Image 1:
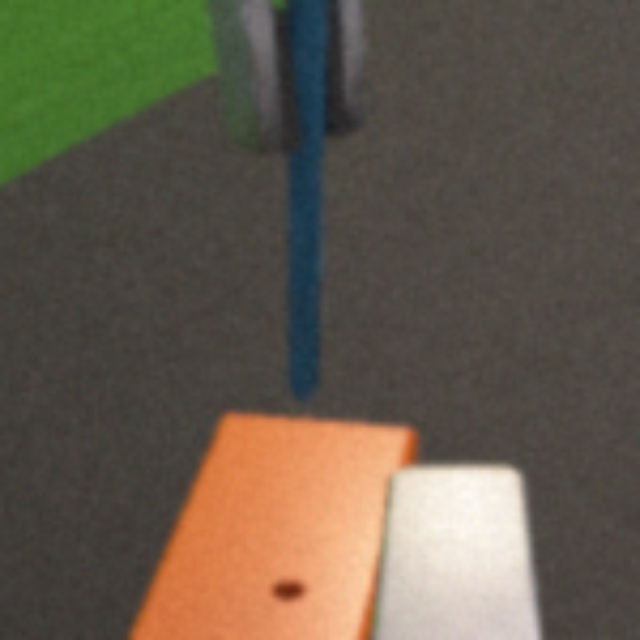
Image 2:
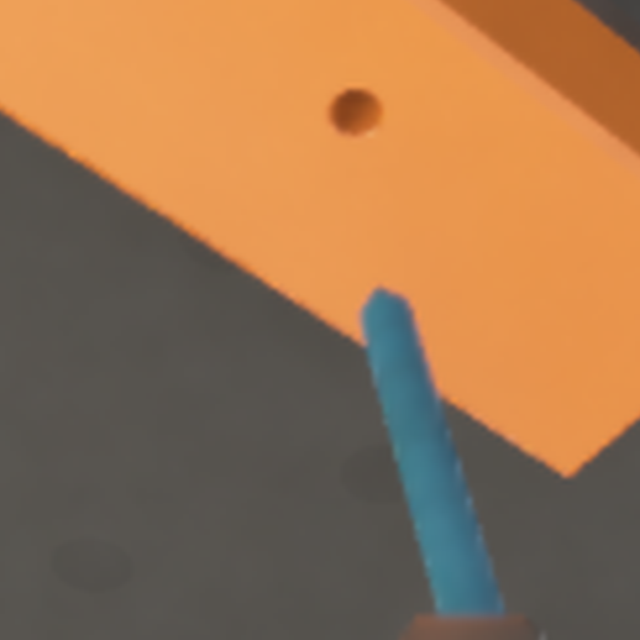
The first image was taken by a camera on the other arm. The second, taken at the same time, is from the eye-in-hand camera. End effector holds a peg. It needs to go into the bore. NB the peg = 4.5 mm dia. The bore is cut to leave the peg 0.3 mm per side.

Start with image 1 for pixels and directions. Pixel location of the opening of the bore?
(288, 589)

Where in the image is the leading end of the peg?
(303, 399)

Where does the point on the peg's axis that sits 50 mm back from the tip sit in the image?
(306, 86)

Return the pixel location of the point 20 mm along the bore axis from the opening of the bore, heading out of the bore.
(286, 480)

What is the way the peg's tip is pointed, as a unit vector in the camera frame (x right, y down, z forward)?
[-0.04, 0.69, 0.72]

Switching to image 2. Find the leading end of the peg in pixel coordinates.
(379, 293)

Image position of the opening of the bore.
(355, 114)

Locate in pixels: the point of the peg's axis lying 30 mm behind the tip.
(455, 554)

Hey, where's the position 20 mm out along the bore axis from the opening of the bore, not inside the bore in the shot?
(366, 232)

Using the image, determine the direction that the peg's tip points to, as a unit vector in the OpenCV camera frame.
[-0.19, -0.70, 0.69]

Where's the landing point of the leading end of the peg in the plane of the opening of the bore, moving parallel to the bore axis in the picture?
(359, 88)

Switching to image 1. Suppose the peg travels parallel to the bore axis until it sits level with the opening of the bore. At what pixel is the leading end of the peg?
(305, 585)

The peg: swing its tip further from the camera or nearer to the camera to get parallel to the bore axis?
Nearer

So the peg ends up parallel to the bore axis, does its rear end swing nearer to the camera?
No

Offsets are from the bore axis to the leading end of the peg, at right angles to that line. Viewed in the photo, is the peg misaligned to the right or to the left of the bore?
Right

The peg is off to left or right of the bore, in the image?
Right

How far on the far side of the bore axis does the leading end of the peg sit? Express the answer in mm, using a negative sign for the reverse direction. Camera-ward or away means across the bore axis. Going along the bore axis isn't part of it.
1.1

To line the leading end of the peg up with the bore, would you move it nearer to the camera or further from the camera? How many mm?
Nearer, 1.1 mm
